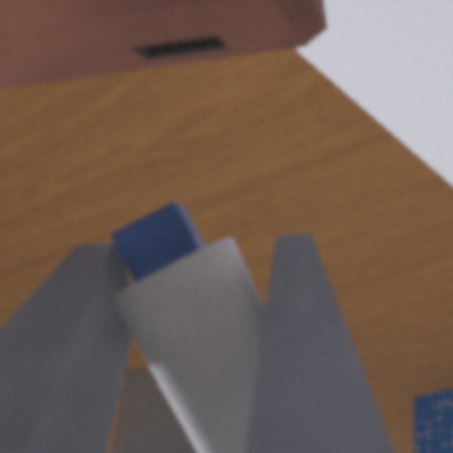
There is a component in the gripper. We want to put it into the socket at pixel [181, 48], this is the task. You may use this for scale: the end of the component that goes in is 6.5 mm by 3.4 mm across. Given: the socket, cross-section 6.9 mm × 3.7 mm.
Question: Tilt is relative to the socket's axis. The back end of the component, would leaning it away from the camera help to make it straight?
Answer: Yes
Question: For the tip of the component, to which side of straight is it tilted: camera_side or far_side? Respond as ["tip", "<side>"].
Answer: ["tip", "far_side"]
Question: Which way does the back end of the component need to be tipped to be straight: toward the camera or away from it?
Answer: The back end needs to be tipped away from the camera.
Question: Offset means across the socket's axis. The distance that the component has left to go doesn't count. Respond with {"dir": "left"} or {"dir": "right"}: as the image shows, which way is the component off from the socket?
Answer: {"dir": "left"}
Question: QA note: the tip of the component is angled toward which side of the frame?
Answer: Left
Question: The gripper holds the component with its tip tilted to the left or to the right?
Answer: The tip is tilted to the left.
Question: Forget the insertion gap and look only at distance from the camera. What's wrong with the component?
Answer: Too far from the camera.
